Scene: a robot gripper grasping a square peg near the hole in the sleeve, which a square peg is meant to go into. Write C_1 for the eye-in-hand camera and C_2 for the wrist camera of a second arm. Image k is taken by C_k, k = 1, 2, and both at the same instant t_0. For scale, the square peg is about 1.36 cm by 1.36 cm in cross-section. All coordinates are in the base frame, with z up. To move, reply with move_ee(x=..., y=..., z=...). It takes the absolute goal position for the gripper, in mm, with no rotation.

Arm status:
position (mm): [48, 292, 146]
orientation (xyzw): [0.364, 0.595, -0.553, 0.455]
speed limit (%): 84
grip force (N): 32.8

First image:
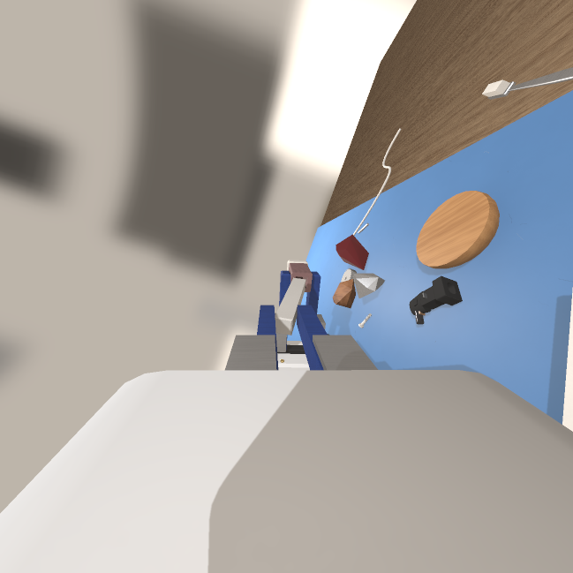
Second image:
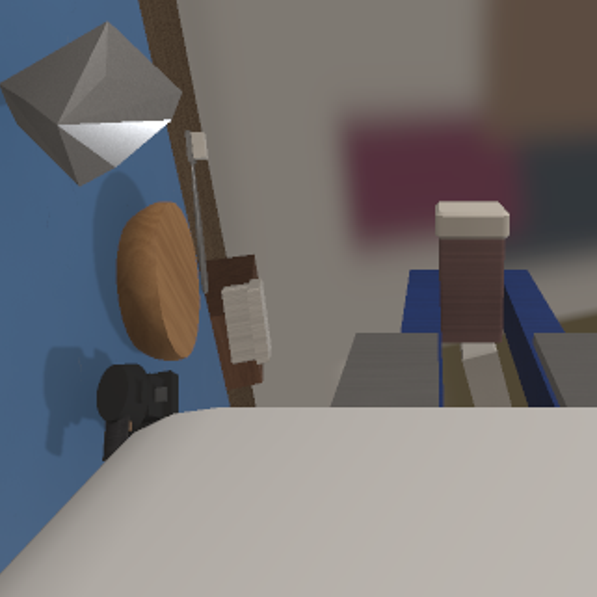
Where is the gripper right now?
[48, 292, 146]
